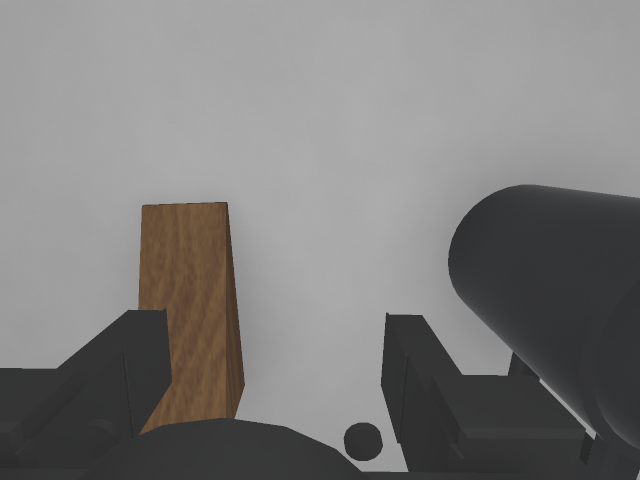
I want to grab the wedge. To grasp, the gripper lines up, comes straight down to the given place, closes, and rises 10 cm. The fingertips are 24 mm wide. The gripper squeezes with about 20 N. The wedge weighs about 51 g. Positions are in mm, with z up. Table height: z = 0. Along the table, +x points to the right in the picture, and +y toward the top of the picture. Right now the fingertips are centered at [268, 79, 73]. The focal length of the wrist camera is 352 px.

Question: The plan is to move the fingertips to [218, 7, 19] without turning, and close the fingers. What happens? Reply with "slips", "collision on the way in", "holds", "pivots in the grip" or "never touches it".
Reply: holds

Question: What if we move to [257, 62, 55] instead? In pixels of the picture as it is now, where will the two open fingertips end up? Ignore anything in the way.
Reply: [162, 364] and [339, 366]

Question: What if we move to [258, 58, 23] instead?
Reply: [196, 330] and [336, 332]

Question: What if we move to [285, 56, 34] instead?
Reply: [255, 347] and [404, 350]

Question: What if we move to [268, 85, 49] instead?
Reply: [195, 295] and [371, 298]

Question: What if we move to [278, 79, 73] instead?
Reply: [203, 345] and [416, 349]

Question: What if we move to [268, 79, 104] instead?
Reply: [109, 423] and [410, 427]
